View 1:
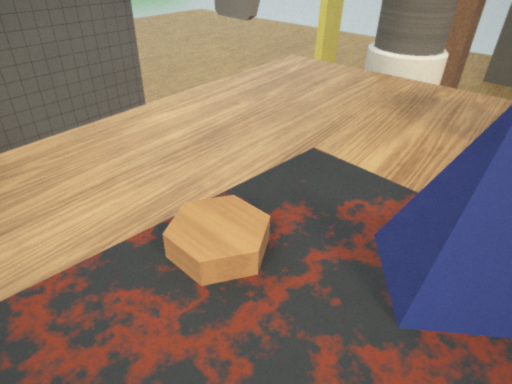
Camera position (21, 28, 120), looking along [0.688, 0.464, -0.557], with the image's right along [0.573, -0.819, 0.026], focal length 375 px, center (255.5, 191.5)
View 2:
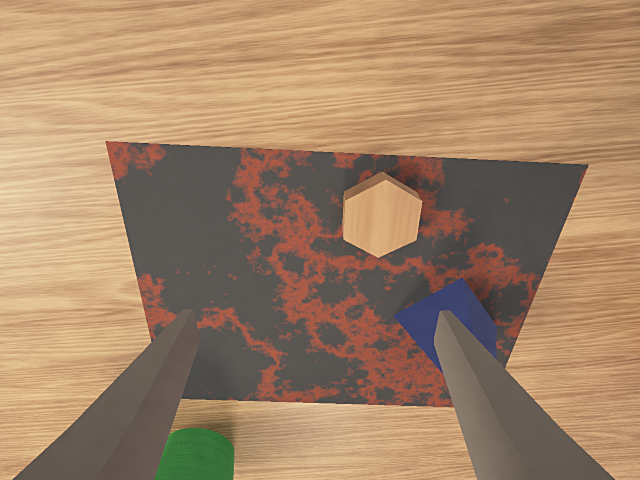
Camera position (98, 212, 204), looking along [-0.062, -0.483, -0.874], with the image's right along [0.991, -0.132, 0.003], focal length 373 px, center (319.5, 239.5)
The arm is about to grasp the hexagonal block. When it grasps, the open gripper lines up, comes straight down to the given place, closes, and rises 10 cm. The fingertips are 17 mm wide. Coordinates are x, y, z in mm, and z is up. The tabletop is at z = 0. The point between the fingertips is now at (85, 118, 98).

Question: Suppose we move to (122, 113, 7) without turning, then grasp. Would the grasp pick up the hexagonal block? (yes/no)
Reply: yes

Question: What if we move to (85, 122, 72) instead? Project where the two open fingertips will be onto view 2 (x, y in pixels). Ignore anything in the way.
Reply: (212, 274) and (419, 276)

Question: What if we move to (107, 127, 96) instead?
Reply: (251, 295) and (498, 296)
